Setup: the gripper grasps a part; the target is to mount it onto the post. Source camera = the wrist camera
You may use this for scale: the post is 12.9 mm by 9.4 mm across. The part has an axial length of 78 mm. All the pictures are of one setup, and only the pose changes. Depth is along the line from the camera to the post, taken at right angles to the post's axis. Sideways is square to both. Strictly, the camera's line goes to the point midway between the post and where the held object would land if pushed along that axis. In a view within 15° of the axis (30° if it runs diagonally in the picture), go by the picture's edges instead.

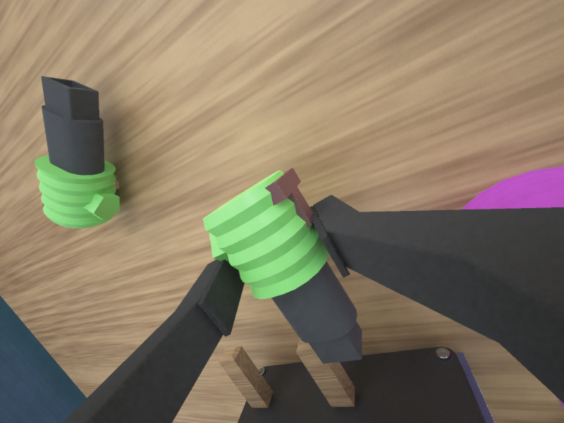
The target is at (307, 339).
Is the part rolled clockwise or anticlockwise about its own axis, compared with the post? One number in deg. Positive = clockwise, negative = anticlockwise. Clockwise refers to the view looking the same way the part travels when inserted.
1
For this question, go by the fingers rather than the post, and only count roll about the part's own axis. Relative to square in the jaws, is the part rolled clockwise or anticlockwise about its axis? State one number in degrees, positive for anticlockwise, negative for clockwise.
-19
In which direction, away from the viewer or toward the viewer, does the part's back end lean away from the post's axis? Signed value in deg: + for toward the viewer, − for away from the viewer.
0
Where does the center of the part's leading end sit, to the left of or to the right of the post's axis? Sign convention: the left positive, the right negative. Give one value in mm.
-12.3
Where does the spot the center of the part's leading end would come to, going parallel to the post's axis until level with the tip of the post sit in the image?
(343, 348)
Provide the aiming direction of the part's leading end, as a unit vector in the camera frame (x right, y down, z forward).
[0.52, 0.83, 0.19]

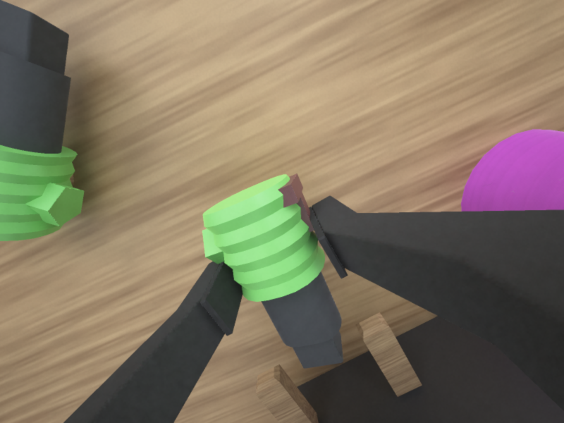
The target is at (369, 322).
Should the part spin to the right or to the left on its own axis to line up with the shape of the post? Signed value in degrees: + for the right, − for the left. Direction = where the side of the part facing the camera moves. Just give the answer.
13
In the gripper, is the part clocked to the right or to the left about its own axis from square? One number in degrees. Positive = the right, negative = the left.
-10
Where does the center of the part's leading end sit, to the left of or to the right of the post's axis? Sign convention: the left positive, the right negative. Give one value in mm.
24.8
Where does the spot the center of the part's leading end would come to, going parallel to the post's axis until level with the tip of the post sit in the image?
(324, 352)
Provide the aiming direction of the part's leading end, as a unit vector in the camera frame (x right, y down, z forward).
[0.40, 0.88, 0.24]

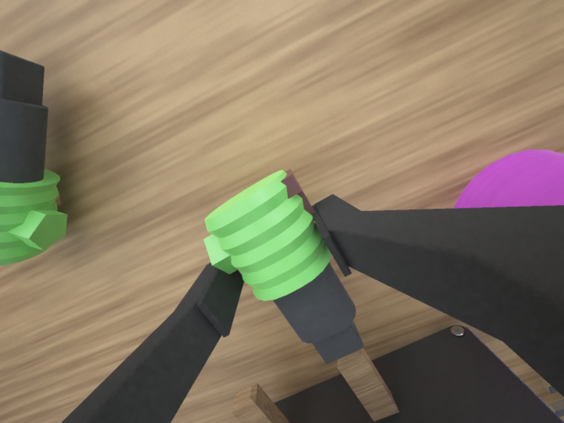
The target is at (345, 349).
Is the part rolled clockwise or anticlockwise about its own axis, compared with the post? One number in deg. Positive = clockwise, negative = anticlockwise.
0
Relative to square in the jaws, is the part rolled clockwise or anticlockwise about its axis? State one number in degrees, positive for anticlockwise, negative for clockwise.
0
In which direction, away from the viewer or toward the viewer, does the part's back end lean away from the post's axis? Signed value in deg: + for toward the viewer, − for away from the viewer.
0
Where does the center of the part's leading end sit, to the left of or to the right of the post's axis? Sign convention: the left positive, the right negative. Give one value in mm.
0.0
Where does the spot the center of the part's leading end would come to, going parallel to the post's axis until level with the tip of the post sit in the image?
(345, 349)
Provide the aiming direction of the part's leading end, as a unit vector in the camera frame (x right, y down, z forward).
[0.51, 0.83, 0.24]

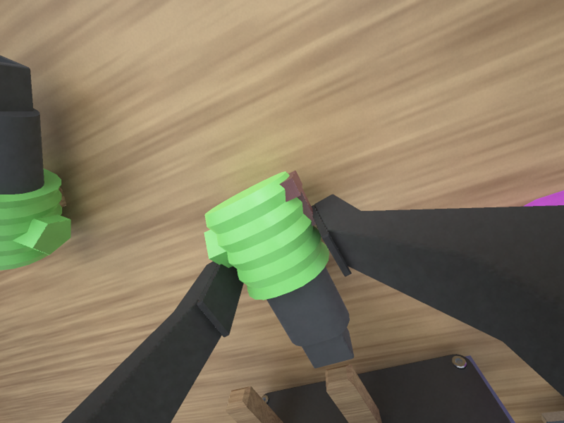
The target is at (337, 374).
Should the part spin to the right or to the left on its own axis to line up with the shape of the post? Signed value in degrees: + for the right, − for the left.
-2
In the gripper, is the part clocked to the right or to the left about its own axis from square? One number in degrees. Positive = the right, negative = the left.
-7
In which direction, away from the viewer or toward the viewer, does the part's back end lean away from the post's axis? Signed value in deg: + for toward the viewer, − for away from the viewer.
-6
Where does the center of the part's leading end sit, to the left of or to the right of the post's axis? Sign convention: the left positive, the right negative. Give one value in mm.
-4.4
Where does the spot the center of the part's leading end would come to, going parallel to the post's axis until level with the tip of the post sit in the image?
(343, 366)
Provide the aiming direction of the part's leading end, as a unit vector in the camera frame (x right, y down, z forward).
[0.45, 0.87, 0.22]

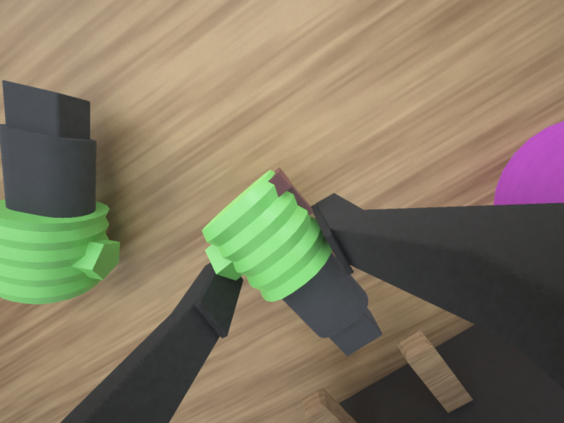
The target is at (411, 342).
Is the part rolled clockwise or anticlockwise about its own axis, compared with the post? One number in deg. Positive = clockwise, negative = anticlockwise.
2
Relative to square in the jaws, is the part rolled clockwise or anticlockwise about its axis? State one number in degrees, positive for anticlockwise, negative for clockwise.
0
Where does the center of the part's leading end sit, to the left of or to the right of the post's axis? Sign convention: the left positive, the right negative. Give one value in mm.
15.4
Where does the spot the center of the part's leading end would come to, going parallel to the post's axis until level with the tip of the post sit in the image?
(381, 359)
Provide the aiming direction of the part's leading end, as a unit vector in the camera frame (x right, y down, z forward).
[0.64, 0.74, 0.21]

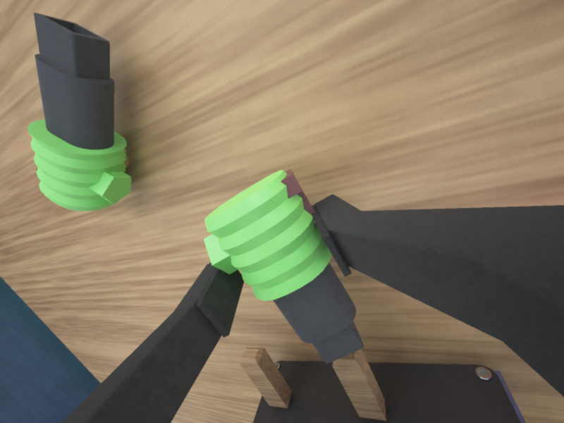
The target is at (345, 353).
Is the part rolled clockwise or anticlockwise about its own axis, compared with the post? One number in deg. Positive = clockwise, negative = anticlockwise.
-20
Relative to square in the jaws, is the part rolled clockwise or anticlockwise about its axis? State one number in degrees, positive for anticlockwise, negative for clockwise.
0
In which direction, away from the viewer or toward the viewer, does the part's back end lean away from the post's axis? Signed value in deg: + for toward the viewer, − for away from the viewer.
-3
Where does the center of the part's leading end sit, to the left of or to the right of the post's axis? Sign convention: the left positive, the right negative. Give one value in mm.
-0.6
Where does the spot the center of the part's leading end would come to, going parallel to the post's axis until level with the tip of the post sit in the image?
(347, 355)
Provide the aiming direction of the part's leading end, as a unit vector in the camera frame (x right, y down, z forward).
[0.51, 0.83, 0.24]

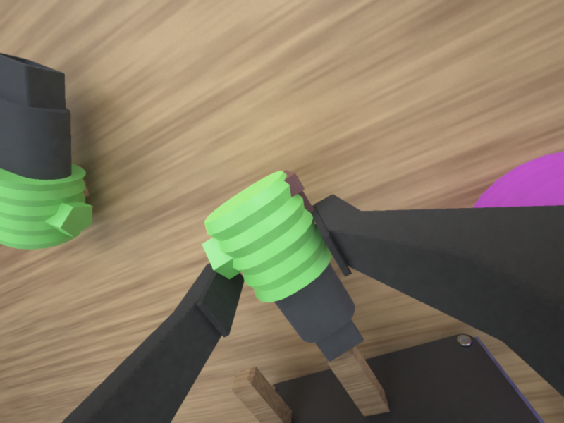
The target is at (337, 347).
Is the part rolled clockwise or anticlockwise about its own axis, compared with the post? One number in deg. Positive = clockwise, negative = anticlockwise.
-17
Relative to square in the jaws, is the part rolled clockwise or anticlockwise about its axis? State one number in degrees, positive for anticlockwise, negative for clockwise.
8
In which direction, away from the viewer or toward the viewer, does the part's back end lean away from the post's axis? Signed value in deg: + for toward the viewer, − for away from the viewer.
2
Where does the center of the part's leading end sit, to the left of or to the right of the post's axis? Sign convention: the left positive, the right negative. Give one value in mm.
-3.3
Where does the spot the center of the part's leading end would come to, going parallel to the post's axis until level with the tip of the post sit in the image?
(344, 345)
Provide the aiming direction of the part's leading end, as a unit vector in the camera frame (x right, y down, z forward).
[0.51, 0.81, 0.27]

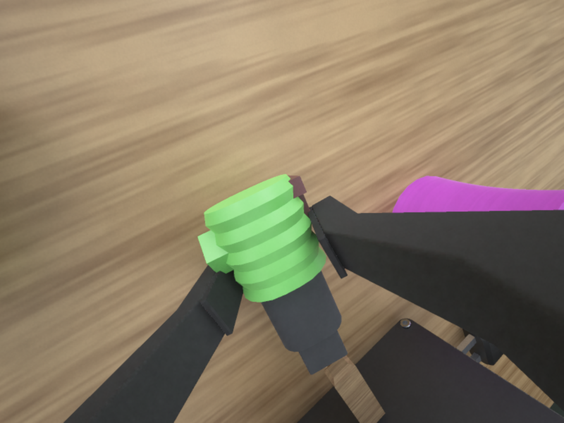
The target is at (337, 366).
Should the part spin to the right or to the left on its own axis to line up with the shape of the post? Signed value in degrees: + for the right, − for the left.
10
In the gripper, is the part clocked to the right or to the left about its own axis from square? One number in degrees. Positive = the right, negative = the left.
12
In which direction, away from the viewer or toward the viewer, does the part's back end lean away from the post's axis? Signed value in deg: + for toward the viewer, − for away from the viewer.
-4
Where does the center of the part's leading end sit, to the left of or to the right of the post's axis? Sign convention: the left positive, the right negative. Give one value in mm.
1.6
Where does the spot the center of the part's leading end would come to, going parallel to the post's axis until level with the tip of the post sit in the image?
(334, 368)
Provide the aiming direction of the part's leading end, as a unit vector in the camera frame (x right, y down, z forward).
[0.41, 0.89, 0.23]
